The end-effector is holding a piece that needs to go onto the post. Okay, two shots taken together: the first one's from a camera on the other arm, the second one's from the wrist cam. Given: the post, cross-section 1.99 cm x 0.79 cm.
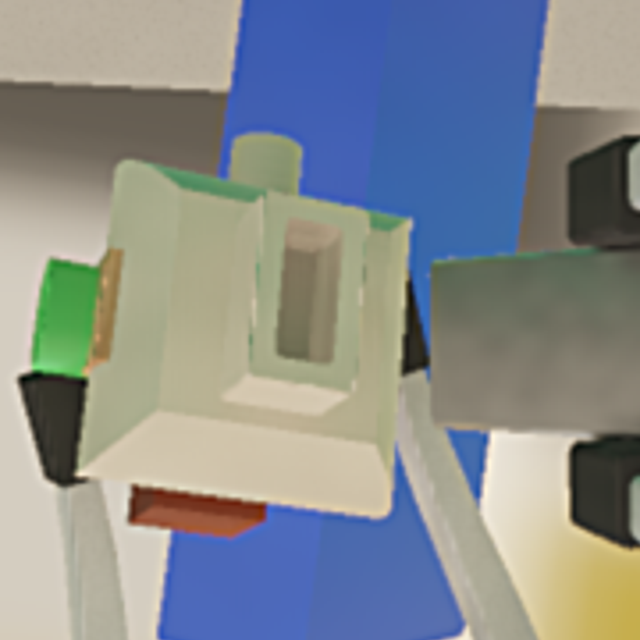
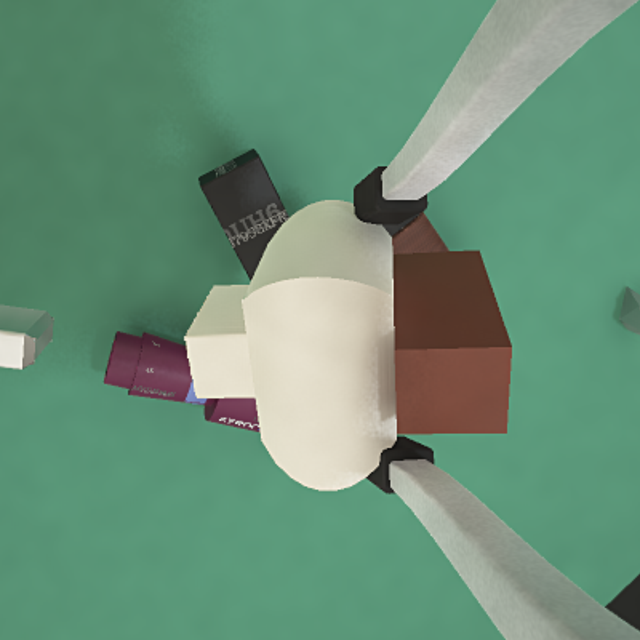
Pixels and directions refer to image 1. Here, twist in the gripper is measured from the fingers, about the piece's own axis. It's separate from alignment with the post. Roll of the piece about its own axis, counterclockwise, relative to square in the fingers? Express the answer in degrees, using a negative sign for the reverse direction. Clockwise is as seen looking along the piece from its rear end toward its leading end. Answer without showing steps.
+27
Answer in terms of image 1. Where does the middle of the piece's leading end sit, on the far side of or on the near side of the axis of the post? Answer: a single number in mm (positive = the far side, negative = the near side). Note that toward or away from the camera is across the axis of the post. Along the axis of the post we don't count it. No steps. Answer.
+3.1
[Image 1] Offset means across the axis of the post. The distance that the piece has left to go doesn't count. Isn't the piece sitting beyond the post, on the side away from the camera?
Yes
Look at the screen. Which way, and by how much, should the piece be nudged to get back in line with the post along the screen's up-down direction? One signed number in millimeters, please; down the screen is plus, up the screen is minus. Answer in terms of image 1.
+7.4 mm
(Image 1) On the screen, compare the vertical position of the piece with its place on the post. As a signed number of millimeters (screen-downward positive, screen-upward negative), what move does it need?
+7.4 mm
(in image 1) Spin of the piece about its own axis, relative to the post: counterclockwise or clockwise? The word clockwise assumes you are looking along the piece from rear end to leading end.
Counterclockwise
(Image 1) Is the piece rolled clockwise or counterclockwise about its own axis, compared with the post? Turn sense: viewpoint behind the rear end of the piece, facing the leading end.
Counterclockwise
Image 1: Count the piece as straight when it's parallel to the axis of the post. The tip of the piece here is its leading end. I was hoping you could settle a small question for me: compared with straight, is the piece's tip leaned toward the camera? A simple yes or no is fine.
Yes
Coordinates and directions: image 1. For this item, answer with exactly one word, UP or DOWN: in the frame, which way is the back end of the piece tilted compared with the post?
DOWN
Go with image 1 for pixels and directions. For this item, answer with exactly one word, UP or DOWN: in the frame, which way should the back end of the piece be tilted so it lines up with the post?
UP
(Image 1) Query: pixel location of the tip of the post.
(447, 343)
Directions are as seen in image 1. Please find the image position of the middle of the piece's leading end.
(309, 290)
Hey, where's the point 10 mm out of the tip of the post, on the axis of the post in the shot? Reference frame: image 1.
(397, 344)
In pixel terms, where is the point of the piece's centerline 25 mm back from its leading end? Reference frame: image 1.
(257, 336)
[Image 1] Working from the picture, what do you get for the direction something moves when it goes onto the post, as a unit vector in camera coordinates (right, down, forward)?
[0.59, 0.00, -0.80]
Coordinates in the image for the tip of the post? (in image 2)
(44, 340)
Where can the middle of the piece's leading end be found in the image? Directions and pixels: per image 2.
(205, 339)
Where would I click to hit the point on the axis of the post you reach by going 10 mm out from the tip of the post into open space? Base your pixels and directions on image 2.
(92, 346)
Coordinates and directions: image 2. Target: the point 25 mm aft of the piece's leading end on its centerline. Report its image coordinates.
(312, 336)
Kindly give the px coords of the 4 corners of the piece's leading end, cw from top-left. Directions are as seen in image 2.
(213, 284), (222, 341), (195, 400), (183, 336)
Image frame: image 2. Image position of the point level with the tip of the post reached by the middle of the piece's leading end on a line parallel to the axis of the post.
(53, 318)
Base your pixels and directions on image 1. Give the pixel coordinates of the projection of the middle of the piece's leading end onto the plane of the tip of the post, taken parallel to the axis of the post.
(464, 281)
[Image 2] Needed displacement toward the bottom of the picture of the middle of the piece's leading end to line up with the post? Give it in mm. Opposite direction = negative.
+4.9
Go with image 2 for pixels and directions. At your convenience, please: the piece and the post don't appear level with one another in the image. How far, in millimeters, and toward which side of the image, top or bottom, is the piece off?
Toward the top, 4.9 mm
